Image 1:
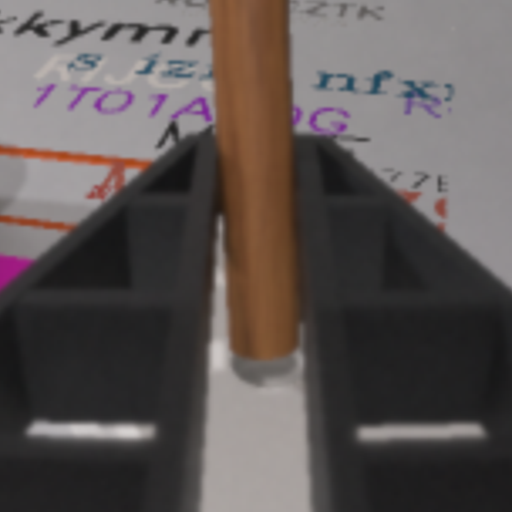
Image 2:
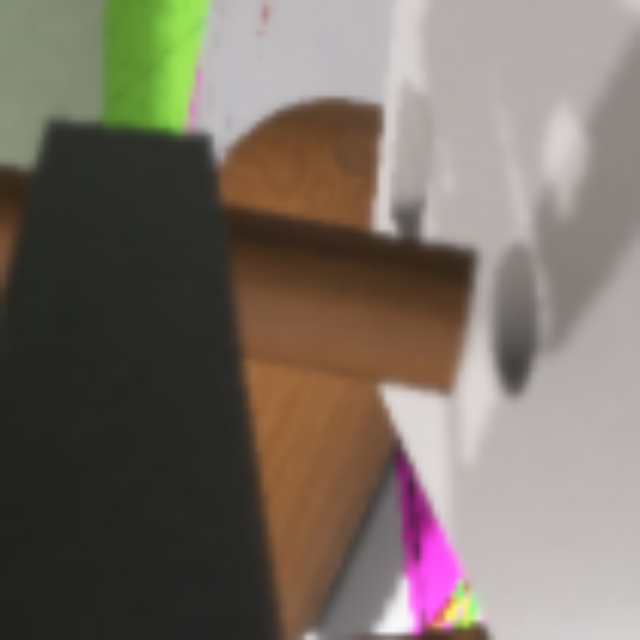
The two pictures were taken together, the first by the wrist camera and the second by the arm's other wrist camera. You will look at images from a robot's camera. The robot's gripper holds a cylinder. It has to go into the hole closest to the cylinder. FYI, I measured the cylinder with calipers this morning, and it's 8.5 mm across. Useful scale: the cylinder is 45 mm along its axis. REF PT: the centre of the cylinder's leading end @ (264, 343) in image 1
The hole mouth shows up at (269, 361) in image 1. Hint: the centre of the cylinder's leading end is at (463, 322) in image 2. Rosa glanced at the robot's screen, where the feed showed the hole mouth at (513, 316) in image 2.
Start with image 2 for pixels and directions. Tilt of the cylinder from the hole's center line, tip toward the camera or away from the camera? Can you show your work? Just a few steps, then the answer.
If it were straight, the cylinder would be seen about 75° from end-on
It's seen about 86° from end-on
Its back end leans 86 - 75 = 11° away from the camera, so its tip points toward the camera
Final answer: toward
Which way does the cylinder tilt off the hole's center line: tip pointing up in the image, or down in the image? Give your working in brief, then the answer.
Tip at (463, 322)
20 mm back along its center line: (115, 259)
If it were straight, that would be at (107, 317)
The difference has a component of 59.6 px up in the image
At about 17.95 px/mm, that's 59.6 / 17.95 = 3.3 mm
Its back end leans asin(3.3 / 20) = 9° that way, so its tip points down in the image
Final answer: down
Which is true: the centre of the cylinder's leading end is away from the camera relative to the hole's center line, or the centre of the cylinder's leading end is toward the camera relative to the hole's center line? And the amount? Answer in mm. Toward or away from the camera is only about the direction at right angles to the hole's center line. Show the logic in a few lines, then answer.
Image 2: tip at (463, 322), hole at (513, 316)
Image 1: tip at (264, 343), hole at (269, 361)
Let g be the gap along the axis, d the offset away from image 2's camera, and s the offset downward in image 2
s ≈ 0.4 mm
In image 2 it looks 2.8 mm out along the axis: 0.96 g + 0.29 d = 2.8
In image 1 it looks -0.6 mm across the axis (right is positive): -0.79 d - 0.61 s = -0.6
Solving: g = 2.8 mm, d = 0.5 mm
Final answer: 0.5 mm away
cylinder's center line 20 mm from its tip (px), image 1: (257, 181)
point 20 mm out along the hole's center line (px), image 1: (271, 222)
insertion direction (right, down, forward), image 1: [0.01, 0.85, 0.53]
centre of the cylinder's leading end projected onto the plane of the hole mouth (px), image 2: (510, 323)
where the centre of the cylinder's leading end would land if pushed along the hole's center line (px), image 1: (264, 361)
